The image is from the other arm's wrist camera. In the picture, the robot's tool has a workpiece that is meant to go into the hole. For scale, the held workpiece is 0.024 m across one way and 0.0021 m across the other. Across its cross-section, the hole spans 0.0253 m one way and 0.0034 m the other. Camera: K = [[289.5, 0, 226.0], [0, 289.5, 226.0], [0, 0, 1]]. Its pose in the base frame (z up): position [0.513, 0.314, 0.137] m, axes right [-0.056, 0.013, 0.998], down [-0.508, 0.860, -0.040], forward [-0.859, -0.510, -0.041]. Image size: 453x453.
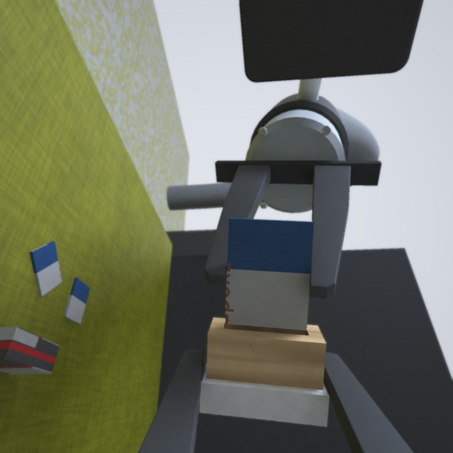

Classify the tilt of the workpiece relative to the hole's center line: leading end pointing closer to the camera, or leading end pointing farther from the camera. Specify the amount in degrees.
0°
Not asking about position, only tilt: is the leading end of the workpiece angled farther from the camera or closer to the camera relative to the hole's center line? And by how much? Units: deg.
0°
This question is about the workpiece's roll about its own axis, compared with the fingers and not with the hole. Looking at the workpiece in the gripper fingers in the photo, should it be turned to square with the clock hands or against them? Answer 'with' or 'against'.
with
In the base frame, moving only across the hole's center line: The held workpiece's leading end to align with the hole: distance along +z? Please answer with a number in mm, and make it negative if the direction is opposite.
0
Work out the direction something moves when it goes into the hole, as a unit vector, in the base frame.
[-0.59, 0.80, -0.08]
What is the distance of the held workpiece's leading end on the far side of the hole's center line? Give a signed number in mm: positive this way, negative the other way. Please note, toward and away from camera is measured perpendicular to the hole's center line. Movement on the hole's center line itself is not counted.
-1
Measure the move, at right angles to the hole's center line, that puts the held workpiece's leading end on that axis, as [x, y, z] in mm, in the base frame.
[-0.4, -0.3, 0.1]
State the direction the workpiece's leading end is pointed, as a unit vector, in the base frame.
[-0.59, 0.80, -0.08]
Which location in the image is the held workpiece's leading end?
(265, 326)
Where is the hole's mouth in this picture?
(265, 329)
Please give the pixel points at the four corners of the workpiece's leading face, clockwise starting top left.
(225, 321), (305, 327), (306, 330), (224, 324)
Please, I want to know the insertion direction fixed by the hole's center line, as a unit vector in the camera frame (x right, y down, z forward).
[-0.04, 0.99, 0.10]
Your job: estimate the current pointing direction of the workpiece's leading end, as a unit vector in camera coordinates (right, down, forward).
[-0.04, 0.99, 0.10]
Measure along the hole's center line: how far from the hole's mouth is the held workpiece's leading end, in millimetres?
1 mm
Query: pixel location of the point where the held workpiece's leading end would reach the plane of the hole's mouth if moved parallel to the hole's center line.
(264, 330)
